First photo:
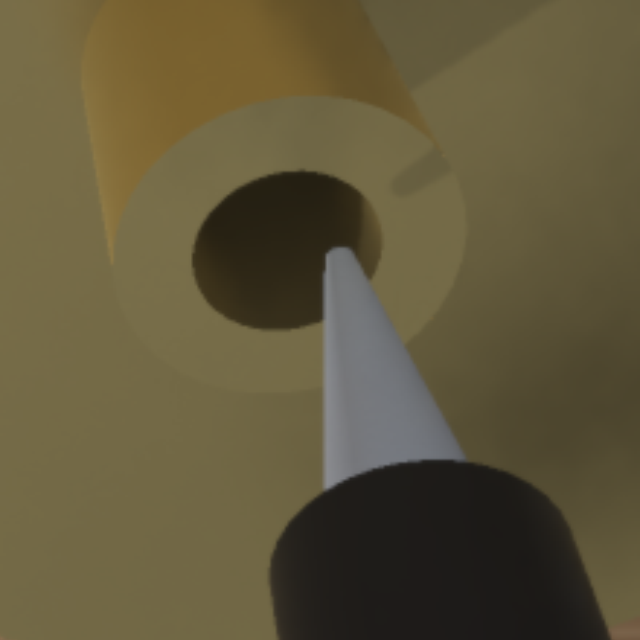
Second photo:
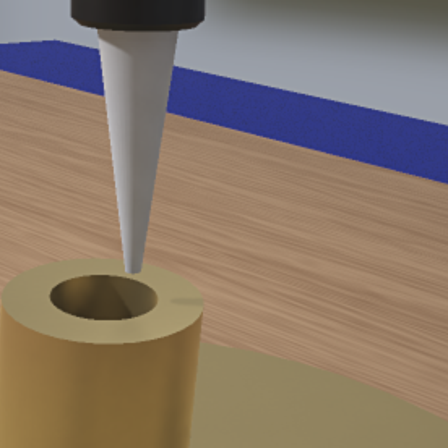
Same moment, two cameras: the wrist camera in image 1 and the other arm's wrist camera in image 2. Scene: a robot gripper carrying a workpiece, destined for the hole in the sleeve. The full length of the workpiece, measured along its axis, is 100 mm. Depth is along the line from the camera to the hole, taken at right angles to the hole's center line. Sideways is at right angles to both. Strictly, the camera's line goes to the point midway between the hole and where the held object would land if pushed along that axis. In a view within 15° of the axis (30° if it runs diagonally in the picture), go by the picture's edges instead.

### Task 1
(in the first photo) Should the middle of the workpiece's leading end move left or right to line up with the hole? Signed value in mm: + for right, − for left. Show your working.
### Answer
Tip at (339, 258), hole at (286, 253)
Gap along the axis ≈ 4.2 mm
Pushed straight in, it lands at (329, 232)
Its miss has a component of 47.5 px right
Scale that way ≈ 13.08 px/mm
Offset = 47.5 / 13.08 = 3.6 mm
=> -3.6

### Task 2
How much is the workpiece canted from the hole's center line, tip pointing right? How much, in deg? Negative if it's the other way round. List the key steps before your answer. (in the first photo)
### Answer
Tip at (339, 258)
30 mm back along its center line: (404, 512)
If it were straight, that would be at (434, 500)
The difference has a component of 32.6 px left
At about 16.69 px/mm, that's 32.6 / 16.69 = 2.0 mm
Its back end leans asin(2.0 / 30) = 4° that way, so its tip points right
=> +4

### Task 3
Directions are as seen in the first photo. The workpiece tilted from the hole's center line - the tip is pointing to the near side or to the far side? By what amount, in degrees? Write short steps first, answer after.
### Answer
Tip at (339, 258)
30 mm back along its center line: (404, 512)
If it were straight, that would be at (434, 500)
The difference has a component of 3.9 px to the far side
At about 12.05 px/mm, that's 3.9 / 12.05 = 0.3 mm
Its back end leans asin(0.3 / 30) = 1° that way, so its tip points to the near side
=> Near side, 1°

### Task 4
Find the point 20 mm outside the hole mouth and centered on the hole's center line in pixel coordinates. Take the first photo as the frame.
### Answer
(335, 395)

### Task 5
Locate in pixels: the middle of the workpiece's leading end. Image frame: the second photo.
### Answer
(133, 270)

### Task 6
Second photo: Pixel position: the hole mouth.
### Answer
(104, 296)

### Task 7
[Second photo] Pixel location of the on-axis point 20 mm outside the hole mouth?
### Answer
(116, 157)

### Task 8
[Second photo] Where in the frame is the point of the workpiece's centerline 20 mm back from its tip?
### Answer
(136, 129)

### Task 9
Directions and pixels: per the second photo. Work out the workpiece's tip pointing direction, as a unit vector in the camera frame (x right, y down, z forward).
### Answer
[-0.04, 0.99, 0.14]

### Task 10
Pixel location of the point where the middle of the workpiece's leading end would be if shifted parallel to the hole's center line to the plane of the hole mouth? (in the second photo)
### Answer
(130, 299)
